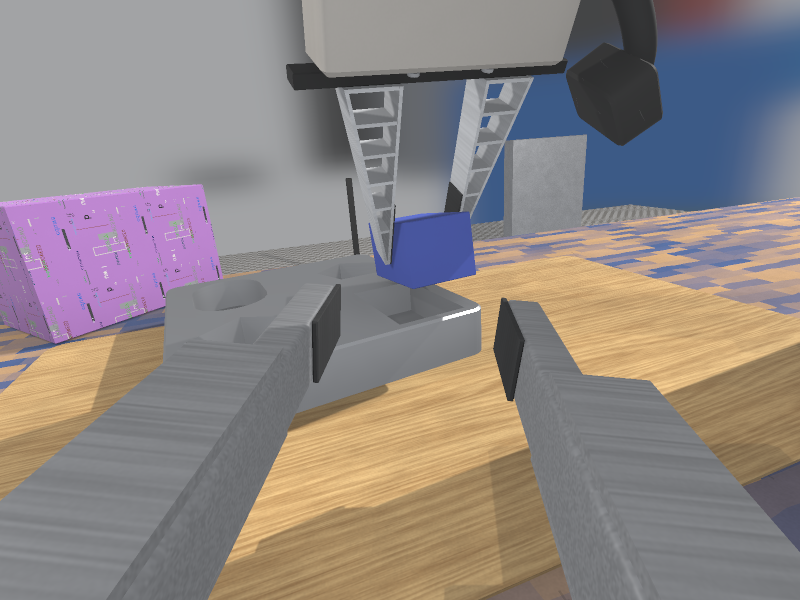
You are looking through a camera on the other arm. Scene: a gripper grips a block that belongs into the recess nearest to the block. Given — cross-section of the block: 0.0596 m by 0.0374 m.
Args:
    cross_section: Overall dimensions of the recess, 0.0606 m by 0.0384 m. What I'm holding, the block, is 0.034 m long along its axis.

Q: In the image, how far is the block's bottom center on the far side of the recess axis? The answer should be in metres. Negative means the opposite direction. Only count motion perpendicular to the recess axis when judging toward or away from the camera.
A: +0.014
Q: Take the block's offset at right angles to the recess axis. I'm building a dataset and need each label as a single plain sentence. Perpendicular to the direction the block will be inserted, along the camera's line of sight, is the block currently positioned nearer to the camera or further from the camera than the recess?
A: It is positioned further from the camera.
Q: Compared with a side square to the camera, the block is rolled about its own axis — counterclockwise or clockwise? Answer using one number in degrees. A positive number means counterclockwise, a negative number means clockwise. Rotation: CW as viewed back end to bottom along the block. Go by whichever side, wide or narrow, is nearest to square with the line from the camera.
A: +22.6
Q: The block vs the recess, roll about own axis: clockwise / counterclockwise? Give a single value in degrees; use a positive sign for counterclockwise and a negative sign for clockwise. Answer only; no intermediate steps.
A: -5.8
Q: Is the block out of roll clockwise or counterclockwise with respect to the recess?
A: Clockwise
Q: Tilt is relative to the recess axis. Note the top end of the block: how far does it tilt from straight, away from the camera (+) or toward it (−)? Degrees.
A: 5.3°
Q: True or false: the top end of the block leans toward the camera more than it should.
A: False
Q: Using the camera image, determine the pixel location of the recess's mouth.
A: (405, 300)
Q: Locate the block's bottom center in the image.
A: (422, 275)
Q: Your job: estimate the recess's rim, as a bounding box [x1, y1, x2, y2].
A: [354, 281, 464, 324]
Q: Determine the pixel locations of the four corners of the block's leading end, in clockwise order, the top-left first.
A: (378, 275), (429, 264), (475, 274), (413, 289)
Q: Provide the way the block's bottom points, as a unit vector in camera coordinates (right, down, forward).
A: [0.15, 0.96, 0.24]
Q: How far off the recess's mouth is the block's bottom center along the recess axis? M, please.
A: 0.010 m
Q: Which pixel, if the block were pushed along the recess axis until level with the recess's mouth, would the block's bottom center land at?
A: (423, 291)
